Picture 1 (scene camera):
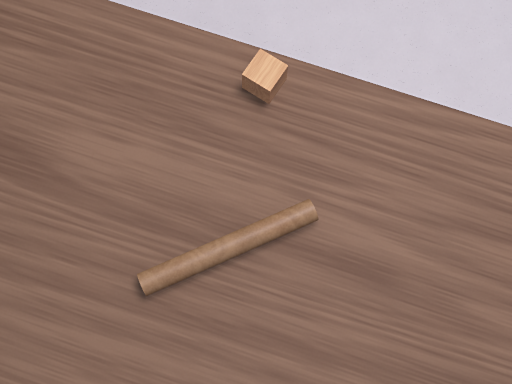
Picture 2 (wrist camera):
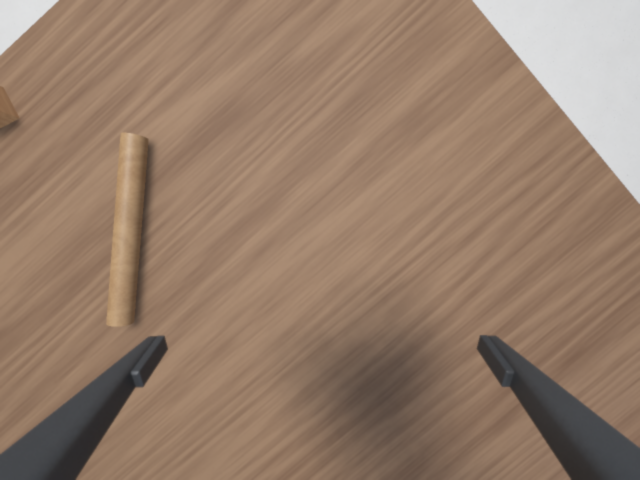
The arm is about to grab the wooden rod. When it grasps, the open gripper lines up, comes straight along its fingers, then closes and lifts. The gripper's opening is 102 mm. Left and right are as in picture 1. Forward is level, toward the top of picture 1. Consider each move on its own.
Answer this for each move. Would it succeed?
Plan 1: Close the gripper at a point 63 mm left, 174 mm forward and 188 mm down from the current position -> Yes
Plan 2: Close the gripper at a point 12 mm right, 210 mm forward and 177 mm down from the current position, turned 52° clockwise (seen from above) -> No
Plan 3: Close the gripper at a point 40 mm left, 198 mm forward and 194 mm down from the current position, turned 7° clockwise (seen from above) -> Yes
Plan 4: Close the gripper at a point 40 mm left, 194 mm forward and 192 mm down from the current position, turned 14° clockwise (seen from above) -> Yes
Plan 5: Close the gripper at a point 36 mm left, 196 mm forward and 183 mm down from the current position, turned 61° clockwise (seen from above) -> No
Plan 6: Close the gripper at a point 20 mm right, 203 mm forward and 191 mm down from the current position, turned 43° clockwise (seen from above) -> No
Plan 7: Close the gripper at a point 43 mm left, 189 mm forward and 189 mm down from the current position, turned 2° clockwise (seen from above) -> Yes
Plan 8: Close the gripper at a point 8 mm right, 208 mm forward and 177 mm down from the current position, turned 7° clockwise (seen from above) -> No
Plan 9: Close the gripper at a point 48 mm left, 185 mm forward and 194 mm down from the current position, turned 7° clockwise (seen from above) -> Yes
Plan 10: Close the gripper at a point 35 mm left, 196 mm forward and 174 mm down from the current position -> No
